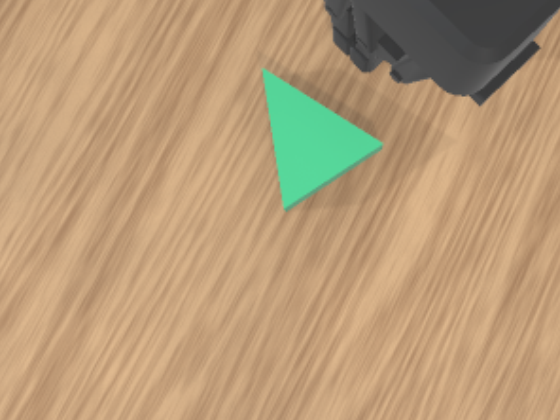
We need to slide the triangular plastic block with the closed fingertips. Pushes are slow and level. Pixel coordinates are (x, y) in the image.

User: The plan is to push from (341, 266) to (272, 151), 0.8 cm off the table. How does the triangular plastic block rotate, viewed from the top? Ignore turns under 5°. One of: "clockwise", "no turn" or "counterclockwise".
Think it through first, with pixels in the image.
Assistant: In the image, it goes mostly up.
The center of mass is at (310, 142).
The push's line passes left of the center of mass.
Pushing up, left of the center of mass, turns it clockwise.
Answer: clockwise
